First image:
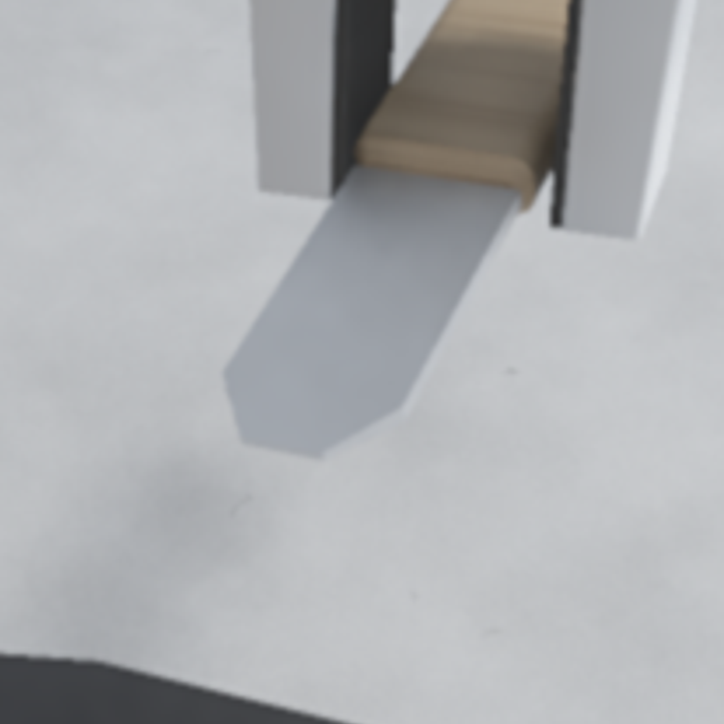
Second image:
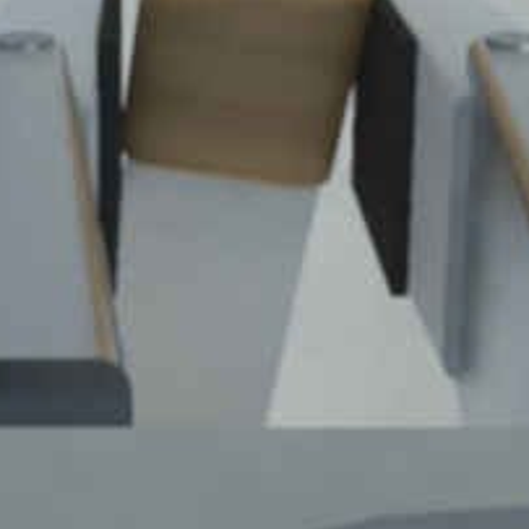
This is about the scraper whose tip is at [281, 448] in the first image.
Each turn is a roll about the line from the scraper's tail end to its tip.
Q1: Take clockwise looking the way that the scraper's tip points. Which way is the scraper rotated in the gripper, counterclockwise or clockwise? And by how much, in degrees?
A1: clockwise, 4.1°

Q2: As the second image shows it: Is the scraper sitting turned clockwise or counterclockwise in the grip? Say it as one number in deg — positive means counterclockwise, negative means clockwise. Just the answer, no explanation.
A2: -4.1

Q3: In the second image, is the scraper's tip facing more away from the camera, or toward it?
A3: away

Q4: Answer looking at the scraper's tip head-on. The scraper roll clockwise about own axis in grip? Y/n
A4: no
